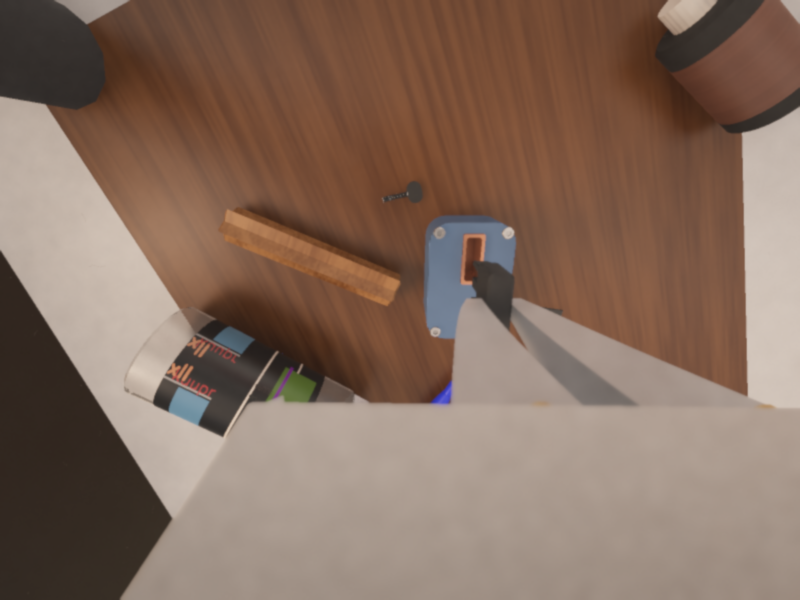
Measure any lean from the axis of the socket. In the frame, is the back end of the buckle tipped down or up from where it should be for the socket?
up
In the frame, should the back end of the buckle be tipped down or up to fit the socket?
down
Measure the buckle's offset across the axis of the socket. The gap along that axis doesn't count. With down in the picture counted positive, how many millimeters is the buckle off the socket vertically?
6.6 mm
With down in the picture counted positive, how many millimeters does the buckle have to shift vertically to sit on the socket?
-6.6 mm
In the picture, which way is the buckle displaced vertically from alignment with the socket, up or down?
Down
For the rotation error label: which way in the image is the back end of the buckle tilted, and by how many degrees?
Left, 2°
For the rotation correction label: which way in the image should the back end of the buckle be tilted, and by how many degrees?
Right, 2°
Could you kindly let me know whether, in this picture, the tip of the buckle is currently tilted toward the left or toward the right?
The tip is tilted toward the right.
